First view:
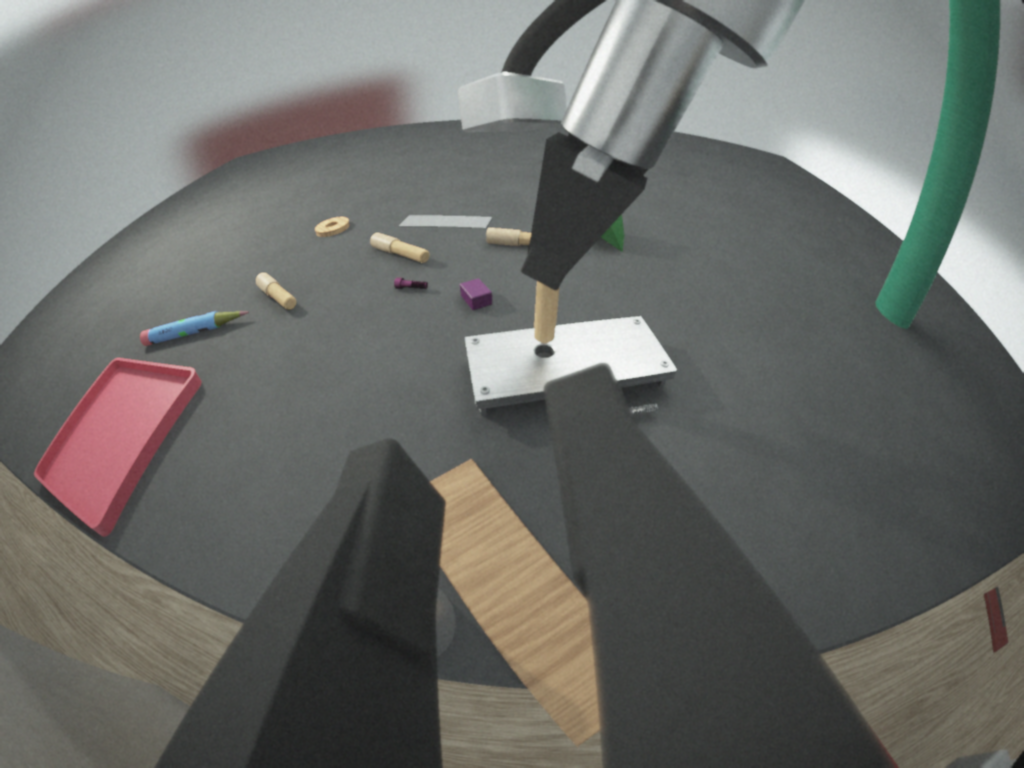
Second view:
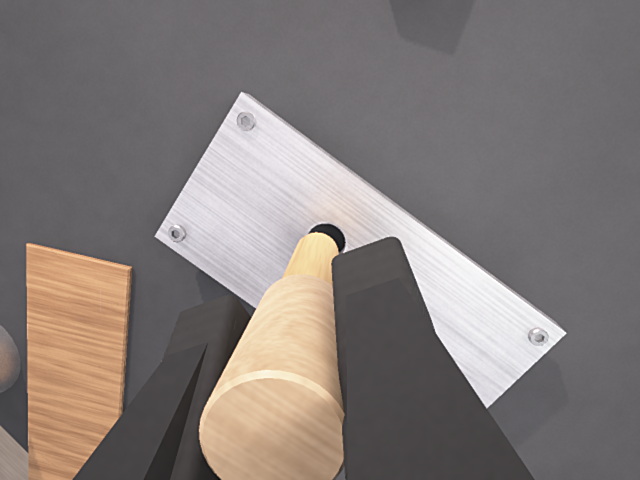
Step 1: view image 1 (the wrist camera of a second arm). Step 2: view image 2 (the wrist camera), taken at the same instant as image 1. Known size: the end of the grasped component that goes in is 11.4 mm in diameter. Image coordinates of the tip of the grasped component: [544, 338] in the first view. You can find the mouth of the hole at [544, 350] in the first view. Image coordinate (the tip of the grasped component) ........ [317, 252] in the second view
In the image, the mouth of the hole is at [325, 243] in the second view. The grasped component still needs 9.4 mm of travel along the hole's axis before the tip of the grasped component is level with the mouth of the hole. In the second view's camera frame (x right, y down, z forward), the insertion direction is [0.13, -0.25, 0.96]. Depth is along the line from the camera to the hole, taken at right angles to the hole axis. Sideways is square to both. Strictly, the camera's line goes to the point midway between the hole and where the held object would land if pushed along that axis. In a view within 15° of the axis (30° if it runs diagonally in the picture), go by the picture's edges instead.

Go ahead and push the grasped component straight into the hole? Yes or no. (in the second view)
No. Tilt the grasped component's back end 3 deg to the left and 4 deg away from the viewer, pivoting on its tip. Move the grasped component 1 mm to the right and 1 mm toward the viewer. Then guide it straight in.
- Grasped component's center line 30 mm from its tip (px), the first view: [547, 289]
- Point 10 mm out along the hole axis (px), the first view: [545, 336]
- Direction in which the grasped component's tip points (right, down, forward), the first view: [0.00, 0.76, 0.65]
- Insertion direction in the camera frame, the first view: [0.03, 0.71, 0.71]
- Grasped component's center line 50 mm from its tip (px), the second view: [297, 337]
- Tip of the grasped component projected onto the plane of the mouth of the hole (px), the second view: [321, 243]
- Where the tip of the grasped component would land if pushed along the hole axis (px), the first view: [543, 351]

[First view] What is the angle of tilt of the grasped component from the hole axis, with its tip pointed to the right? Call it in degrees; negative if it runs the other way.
-1
